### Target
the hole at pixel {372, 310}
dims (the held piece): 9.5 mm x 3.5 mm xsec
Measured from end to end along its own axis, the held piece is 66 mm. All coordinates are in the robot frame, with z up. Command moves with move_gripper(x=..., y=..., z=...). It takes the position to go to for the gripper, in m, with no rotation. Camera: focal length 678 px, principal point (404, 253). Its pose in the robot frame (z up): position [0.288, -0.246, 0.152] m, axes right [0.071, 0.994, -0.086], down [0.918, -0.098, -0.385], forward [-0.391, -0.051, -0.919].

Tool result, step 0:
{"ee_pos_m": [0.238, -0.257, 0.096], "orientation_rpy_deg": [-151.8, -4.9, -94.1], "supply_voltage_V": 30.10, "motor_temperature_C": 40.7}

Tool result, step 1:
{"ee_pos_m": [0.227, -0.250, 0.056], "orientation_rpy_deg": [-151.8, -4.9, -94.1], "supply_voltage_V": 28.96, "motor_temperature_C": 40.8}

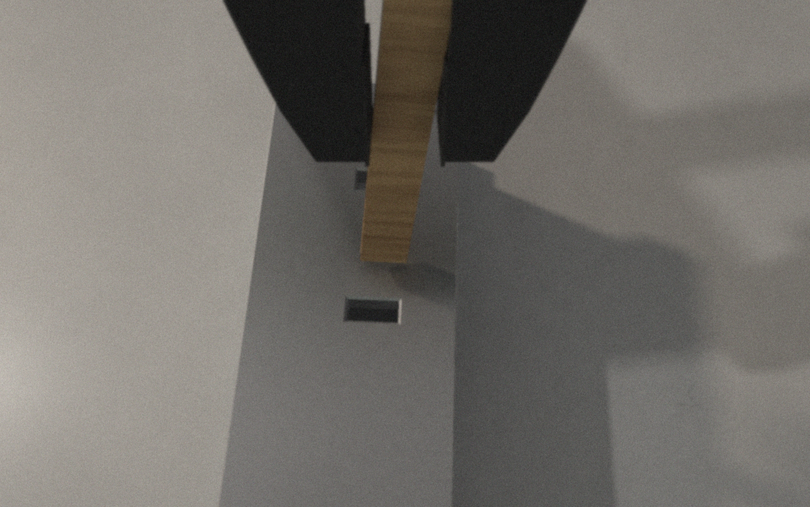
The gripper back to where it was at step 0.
move_gripper(x=0.238, y=-0.257, z=0.096)
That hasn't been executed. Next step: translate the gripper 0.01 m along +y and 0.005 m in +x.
move_gripper(x=0.232, y=-0.240, z=0.056)
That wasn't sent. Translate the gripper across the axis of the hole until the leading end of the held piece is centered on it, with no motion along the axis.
move_gripper(x=0.238, y=-0.253, z=0.056)
